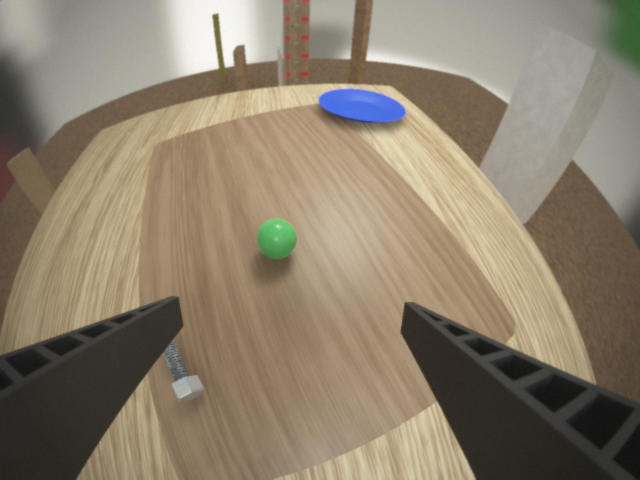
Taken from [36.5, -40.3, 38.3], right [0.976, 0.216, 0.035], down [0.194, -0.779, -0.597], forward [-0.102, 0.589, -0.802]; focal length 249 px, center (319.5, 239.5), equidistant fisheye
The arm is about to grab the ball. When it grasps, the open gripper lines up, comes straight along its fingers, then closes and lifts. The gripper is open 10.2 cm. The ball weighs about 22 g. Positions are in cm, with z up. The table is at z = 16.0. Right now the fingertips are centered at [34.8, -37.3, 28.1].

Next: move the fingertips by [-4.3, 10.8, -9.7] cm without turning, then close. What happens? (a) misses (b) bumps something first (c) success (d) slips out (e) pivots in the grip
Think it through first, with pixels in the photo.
Open fingertips: [235, 238] and [335, 240]
Their height above the table: 2.4 cm
Way in: clear.
The fingers overlap it by 1.6 cm from their tips.
Width at the pads: 3.9 cm
Once gripped, the pads press on it about 15° from head-on.
Weight: about 22 g
Center of mass: [276, 238]
The pads can hold that.
Answer: c
